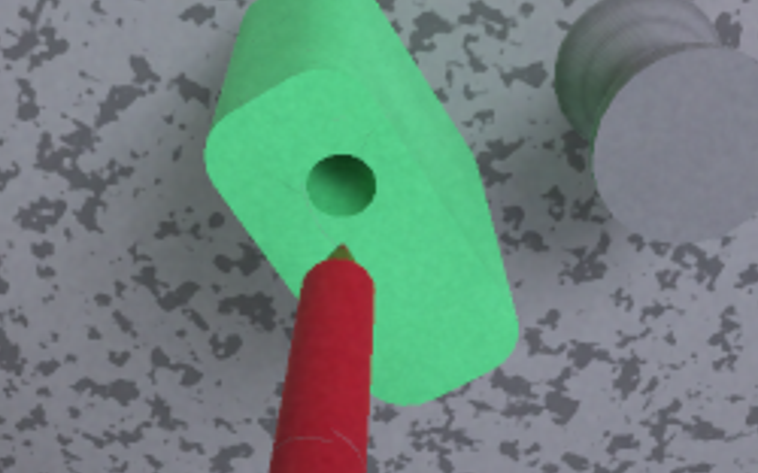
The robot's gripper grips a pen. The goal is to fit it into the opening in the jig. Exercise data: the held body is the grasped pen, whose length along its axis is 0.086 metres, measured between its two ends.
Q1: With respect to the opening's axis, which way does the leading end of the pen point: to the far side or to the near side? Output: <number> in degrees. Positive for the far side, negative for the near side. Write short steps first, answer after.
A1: If it were straight, the pen would be seen about 28° from end-on
It's seen about 26° from end-on
Its tail end leans 28 - 26 = 2° to the near side, so its leading end points to the far side
Answer: 2
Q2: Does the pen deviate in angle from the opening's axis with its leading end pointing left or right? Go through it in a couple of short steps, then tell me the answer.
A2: Leading end at (342, 246)
30 mm back along its center line: (326, 392)
If it were straight, that would be at (342, 401)
The difference has a component of 15.4 px left
At about 11.15 px/mm, that's 15.4 / 11.15 = 1.4 mm
Its tail end leans asin(1.4 / 30) = 3° that way, so its leading end points right
Answer: Right
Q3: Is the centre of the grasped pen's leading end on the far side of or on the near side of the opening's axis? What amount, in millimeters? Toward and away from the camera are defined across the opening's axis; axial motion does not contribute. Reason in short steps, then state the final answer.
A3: Leading end at (342, 246), opening at (341, 186)
Gap along the axis ≈ 13.7 mm
Pushed straight in, it lands at (343, 194)
Its miss has a component of 8.4 px to the far side
Scale that way ≈ 7.23 px/mm
Offset = 8.4 / 7.23 = 1.2 mm
Answer: 1.2 mm to the far side
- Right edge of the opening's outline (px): (376, 186)
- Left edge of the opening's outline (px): (306, 185)
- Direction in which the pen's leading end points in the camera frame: [0.07, -0.22, 0.97]
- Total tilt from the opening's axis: 3°
